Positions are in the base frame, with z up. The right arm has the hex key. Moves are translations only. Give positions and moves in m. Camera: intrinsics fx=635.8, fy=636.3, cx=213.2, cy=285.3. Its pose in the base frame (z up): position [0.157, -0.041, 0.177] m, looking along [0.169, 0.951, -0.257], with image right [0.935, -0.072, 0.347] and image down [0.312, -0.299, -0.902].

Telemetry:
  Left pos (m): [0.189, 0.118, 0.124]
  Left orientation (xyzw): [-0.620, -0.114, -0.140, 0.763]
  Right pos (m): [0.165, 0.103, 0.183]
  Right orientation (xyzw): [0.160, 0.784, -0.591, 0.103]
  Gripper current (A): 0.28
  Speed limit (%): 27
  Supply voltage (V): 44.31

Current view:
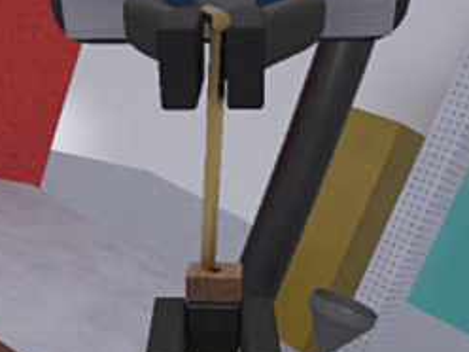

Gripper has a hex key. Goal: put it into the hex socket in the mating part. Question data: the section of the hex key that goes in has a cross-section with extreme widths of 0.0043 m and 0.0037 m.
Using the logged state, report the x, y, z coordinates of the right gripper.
[0.165, 0.103, 0.183]
